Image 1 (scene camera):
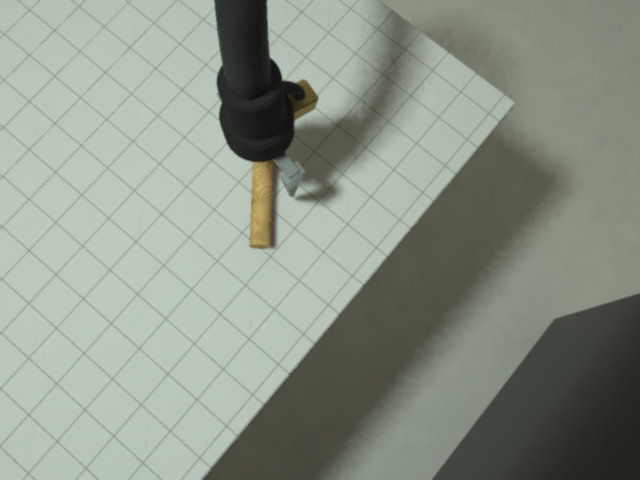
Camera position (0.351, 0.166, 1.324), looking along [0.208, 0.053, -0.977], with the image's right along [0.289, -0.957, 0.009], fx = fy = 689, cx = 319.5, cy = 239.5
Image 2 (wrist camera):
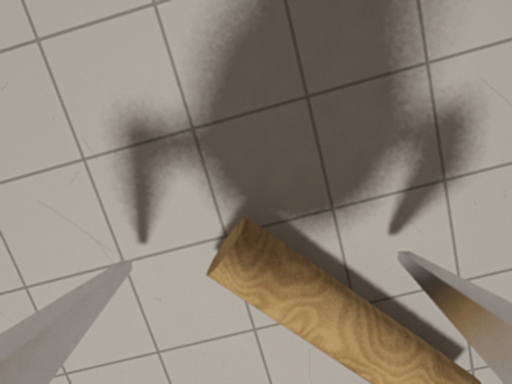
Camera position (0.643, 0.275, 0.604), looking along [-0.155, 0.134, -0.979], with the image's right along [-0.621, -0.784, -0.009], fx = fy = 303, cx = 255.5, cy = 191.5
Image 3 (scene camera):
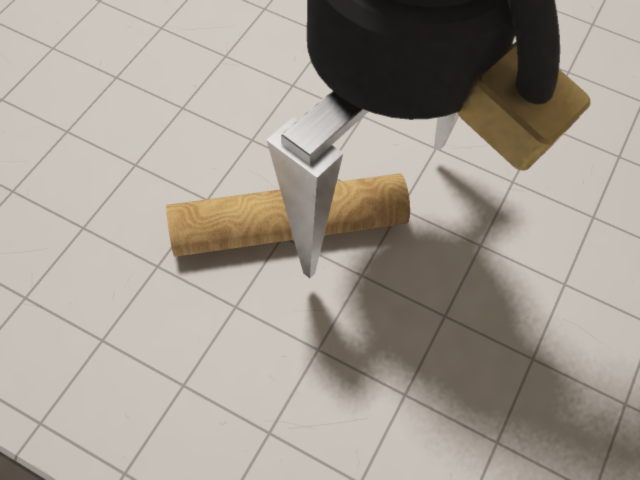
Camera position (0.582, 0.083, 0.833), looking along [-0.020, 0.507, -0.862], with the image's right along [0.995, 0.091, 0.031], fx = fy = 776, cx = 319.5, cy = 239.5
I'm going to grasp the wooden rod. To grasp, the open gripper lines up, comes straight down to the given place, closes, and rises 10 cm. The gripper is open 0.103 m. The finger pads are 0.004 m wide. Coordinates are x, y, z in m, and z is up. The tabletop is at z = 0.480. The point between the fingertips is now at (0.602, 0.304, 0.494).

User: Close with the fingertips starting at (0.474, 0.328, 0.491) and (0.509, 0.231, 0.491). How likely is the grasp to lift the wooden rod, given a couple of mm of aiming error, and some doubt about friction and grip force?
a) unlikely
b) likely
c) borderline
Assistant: a
